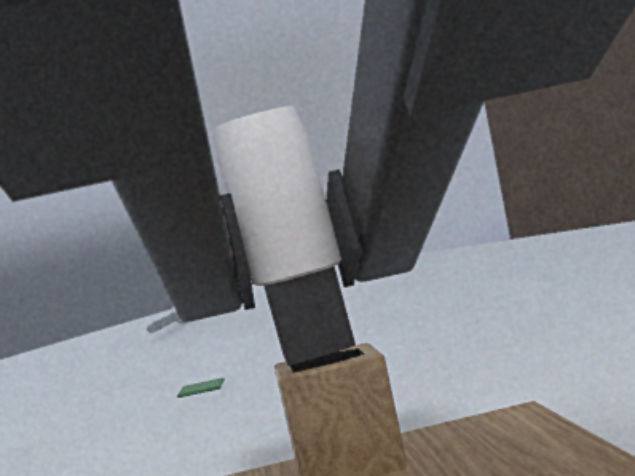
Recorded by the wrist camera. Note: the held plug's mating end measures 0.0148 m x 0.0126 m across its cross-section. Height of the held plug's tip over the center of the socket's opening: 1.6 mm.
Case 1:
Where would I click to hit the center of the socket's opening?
[326, 359]
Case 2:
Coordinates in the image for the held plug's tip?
[319, 352]
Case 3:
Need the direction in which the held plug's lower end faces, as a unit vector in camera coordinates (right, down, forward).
[0.26, 0.96, 0.11]
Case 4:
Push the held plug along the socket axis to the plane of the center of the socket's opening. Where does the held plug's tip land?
[321, 359]
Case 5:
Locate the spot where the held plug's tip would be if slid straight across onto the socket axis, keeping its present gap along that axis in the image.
[324, 352]
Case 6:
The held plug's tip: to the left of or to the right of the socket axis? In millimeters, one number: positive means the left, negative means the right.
1.1
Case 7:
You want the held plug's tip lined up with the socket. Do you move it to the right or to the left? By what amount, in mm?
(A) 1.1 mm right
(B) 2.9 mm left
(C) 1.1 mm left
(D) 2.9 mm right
A
